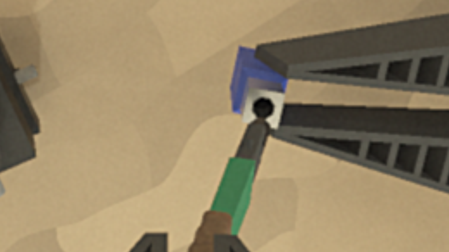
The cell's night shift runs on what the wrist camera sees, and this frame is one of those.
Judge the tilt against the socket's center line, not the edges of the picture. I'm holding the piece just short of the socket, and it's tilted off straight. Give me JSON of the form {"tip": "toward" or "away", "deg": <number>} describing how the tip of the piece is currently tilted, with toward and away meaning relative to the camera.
{"tip": "toward", "deg": 1.7}

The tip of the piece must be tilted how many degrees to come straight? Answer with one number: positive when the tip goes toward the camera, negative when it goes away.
-1.7°

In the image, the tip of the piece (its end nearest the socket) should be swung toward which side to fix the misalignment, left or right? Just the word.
left

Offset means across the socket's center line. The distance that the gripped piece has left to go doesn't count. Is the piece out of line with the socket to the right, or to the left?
left

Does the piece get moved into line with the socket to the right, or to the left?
right

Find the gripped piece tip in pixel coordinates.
[260, 127]

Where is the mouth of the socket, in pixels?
[263, 108]

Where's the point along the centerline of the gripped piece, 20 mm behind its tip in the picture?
[245, 165]

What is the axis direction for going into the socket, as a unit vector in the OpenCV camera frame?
[-0.02, -0.26, 0.97]

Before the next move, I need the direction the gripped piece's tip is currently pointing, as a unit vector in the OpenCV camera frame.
[0.17, -0.32, 0.93]

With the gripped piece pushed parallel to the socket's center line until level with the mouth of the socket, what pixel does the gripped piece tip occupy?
[257, 110]

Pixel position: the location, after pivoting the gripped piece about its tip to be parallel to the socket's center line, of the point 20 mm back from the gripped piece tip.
[266, 159]
